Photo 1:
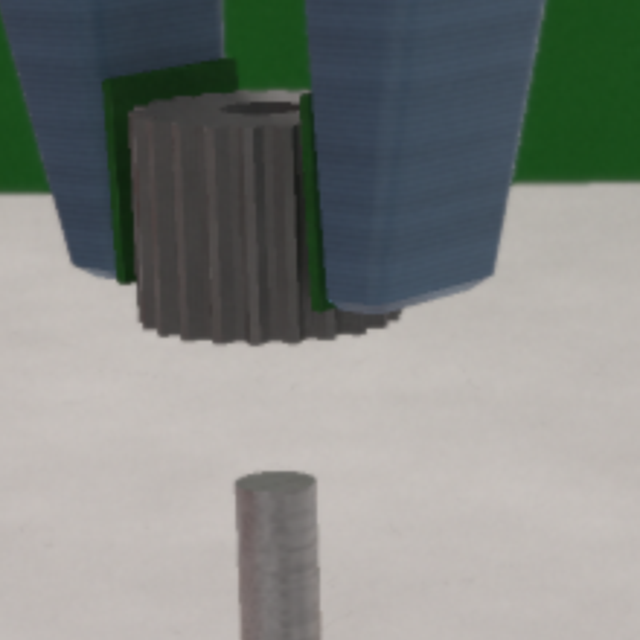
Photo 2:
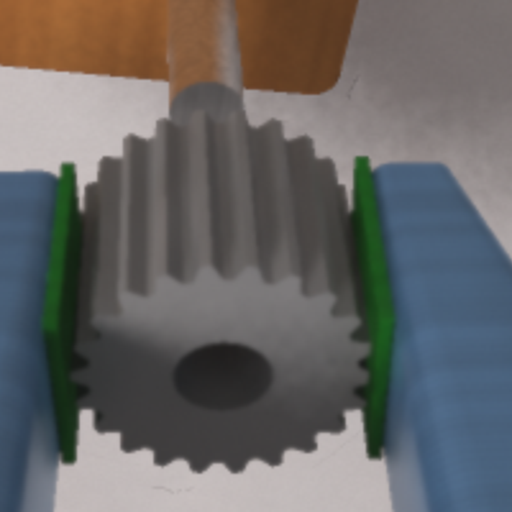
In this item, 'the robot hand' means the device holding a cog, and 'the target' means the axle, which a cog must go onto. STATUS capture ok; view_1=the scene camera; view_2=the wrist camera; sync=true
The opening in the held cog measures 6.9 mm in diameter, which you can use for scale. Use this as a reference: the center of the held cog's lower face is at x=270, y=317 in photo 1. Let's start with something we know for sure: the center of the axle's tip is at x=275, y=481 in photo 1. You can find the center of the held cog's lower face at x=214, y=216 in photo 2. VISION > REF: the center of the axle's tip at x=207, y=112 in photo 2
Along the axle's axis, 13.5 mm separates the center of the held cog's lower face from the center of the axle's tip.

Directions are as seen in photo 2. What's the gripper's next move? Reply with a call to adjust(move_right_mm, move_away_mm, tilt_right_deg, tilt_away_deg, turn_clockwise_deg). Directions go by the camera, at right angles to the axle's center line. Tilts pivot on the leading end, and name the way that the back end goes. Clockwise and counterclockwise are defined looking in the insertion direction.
adjust(-0.1, 0.0, 0, 0, 0)
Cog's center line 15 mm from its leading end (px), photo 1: x=264, y=129
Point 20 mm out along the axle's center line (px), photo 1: x=266, y=236
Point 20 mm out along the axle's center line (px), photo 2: x=216, y=274
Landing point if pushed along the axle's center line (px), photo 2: x=208, y=112
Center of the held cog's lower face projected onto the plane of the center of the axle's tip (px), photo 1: x=276, y=481
